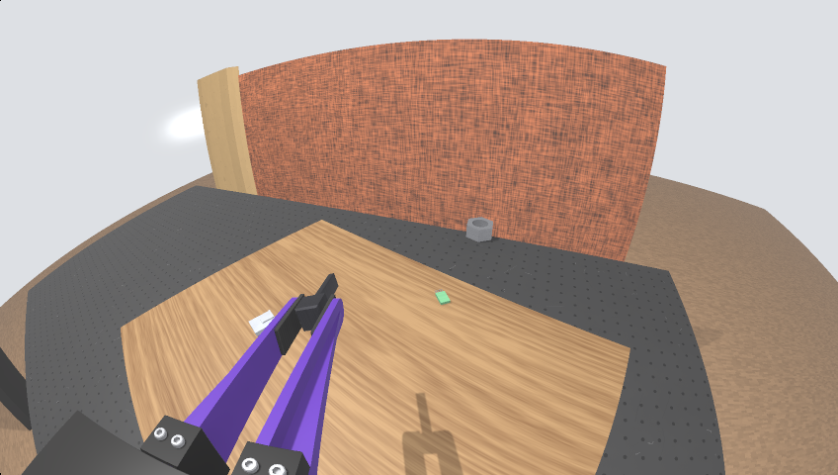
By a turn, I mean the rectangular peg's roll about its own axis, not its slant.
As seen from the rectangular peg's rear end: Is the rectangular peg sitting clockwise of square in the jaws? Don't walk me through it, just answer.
no

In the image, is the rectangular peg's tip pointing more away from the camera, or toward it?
away
